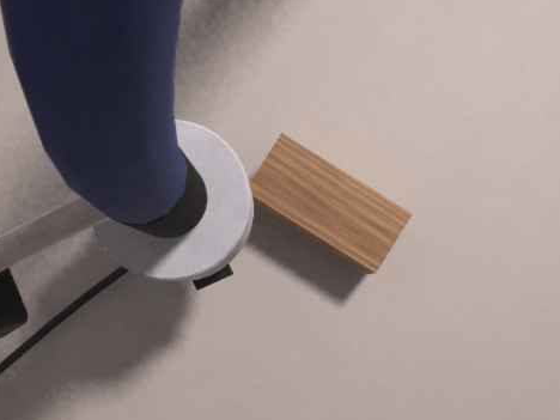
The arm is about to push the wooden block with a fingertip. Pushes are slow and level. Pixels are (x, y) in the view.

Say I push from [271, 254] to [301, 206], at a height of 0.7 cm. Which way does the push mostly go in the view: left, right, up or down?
up

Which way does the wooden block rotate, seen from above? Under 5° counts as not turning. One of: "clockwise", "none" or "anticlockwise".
clockwise
